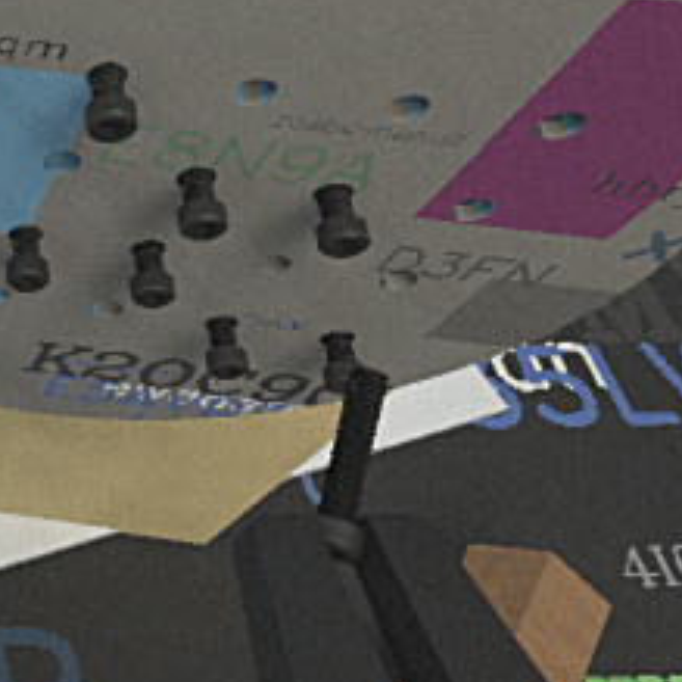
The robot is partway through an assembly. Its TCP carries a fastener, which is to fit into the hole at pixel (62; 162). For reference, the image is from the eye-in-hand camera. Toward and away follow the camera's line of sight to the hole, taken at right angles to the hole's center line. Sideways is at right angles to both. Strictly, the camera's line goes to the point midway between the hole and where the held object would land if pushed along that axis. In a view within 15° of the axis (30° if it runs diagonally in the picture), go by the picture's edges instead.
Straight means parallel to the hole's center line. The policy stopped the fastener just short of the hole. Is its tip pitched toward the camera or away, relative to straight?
Its tip is pitched toward the camera.
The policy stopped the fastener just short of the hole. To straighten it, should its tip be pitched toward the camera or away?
Its tip should be pitched away from the camera.
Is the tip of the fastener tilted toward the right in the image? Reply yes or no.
yes
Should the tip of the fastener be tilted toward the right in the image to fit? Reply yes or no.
no
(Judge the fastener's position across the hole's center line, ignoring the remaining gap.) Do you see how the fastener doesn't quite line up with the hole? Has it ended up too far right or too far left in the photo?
It's ended up too far right.
